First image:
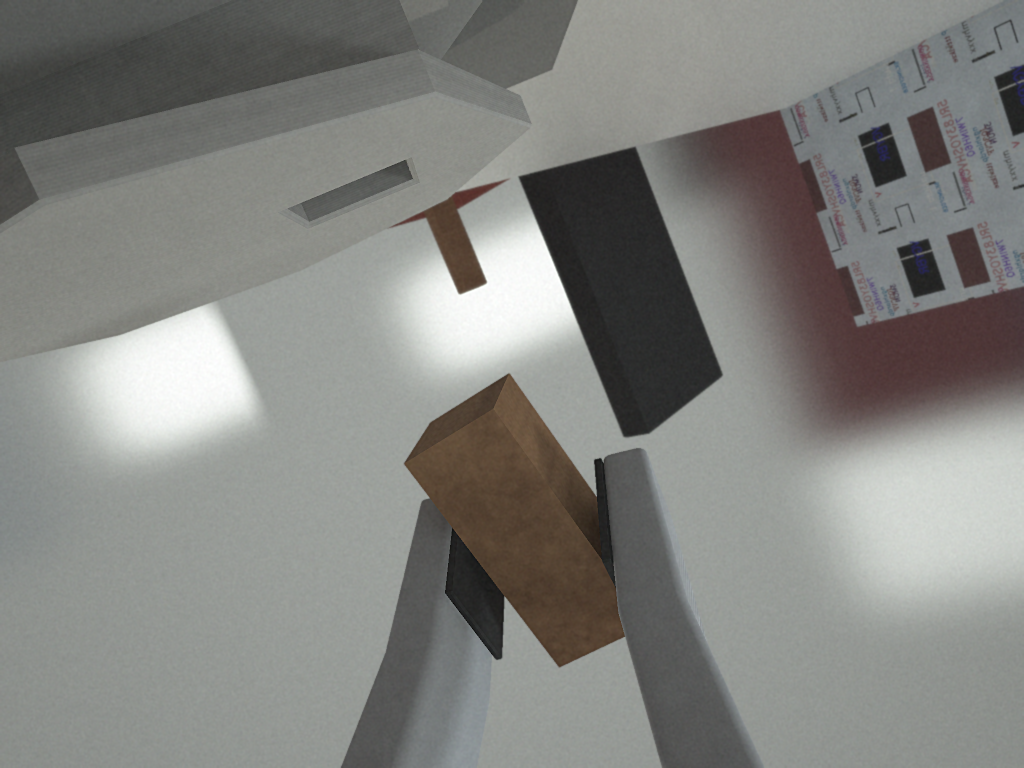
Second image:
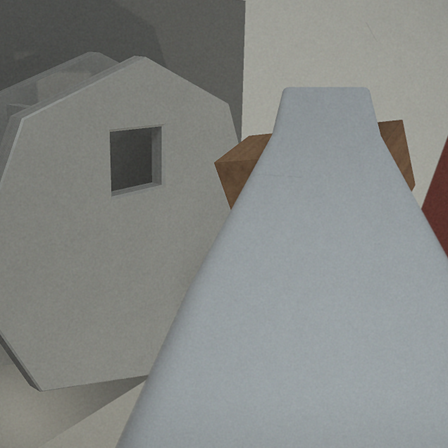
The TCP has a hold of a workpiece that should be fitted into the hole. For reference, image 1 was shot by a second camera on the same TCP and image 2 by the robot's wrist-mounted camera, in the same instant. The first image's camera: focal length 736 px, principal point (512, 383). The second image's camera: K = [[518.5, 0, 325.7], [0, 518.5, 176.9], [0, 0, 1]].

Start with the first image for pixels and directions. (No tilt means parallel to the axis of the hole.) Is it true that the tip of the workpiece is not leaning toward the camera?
No
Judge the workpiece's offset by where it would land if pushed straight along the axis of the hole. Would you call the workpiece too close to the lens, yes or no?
No
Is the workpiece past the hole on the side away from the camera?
Yes
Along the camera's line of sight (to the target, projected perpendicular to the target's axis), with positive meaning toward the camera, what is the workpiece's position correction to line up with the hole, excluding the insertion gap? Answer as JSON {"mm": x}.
{"mm": 1.0}
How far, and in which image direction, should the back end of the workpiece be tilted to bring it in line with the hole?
13° to the left
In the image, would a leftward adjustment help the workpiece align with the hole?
Yes
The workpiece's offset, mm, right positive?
1.1 mm
